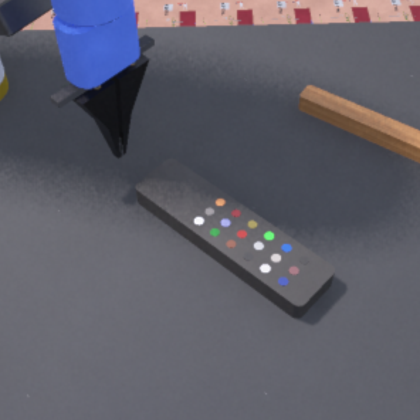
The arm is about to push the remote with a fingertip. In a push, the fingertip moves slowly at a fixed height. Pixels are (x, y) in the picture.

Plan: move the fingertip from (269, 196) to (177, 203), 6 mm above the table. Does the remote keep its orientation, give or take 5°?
No.

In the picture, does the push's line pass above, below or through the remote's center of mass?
Above it

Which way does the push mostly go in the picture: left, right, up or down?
left
